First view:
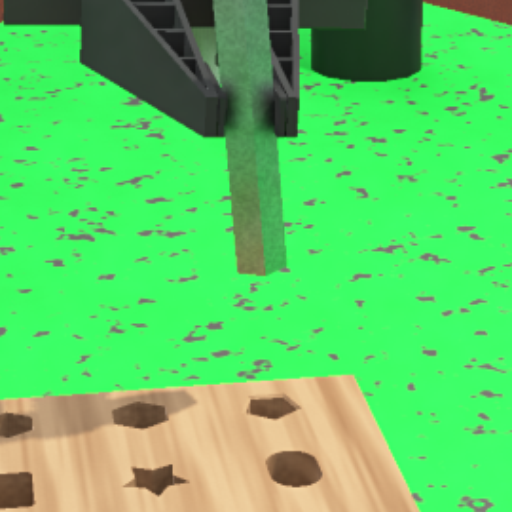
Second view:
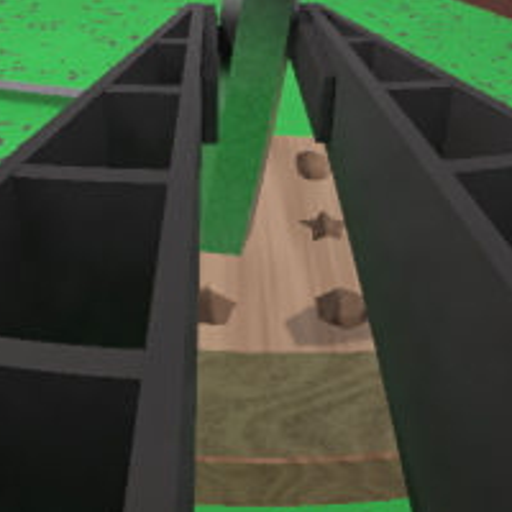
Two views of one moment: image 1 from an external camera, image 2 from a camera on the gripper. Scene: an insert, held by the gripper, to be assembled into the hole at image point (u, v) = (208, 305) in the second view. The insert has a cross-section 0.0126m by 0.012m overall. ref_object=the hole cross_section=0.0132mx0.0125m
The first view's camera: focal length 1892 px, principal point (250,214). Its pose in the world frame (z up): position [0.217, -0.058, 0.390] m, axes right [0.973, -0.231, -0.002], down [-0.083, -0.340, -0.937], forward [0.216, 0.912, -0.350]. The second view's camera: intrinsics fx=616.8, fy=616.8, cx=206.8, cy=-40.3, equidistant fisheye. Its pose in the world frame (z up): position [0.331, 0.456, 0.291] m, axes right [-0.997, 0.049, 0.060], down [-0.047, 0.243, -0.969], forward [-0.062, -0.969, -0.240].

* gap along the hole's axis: 32.1 mm
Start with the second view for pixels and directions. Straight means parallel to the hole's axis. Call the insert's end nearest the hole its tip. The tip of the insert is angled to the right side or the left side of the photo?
It is angled to the left side.
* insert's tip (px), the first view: (260,266)
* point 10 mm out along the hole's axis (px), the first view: (270,368)
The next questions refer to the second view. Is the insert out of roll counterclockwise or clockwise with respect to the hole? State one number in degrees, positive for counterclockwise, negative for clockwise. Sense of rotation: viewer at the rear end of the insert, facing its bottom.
+1
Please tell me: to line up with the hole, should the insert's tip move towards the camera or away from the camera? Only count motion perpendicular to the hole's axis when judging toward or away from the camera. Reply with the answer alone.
away
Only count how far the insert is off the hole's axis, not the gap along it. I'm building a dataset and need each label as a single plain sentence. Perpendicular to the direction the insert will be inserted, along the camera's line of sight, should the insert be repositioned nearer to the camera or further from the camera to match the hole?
It should be repositioned further from the camera.
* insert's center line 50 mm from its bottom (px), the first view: (244,71)
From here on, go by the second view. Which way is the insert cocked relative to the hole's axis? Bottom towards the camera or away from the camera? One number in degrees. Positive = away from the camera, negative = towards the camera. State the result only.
0
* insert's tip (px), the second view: (219,235)
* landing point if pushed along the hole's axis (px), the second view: (208,342)
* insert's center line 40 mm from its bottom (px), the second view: (255,46)
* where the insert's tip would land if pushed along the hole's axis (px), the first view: (260,385)
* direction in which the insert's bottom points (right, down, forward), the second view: [-0.14, 0.96, 0.25]
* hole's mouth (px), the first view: (270,405)
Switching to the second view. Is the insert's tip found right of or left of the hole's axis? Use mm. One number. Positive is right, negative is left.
+0.9
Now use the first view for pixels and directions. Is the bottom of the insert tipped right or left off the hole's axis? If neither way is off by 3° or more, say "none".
right
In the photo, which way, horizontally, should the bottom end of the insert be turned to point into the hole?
Left
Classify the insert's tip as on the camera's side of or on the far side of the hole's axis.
far side
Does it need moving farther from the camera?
No.
